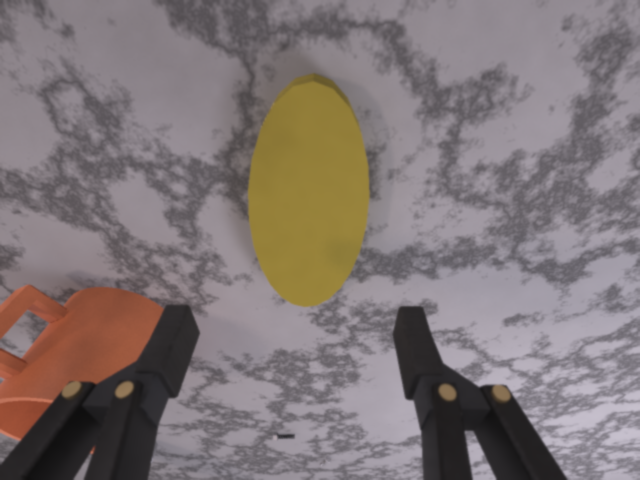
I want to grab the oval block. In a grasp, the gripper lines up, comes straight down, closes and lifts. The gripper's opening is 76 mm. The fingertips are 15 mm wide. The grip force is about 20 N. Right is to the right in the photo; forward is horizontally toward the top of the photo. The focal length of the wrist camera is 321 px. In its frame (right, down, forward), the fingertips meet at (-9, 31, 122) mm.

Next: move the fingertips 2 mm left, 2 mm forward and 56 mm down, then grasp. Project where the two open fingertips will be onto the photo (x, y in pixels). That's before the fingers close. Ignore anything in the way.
(225, 227) and (373, 228)

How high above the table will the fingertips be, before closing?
20 mm

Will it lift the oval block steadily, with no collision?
No

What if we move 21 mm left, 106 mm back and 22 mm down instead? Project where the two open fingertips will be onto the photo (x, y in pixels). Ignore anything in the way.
(214, 394) and (332, 395)

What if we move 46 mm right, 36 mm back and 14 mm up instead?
(316, 401) and (499, 402)

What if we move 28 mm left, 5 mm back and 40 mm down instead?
(166, 258) and (322, 258)

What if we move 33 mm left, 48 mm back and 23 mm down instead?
(169, 339) and (312, 340)

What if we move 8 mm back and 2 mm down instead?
(202, 327) and (391, 329)

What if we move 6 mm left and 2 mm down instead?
(181, 313) and (378, 314)

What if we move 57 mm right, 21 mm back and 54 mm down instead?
(337, 263) and (475, 264)

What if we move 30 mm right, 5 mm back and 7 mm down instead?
(277, 312) and (463, 313)
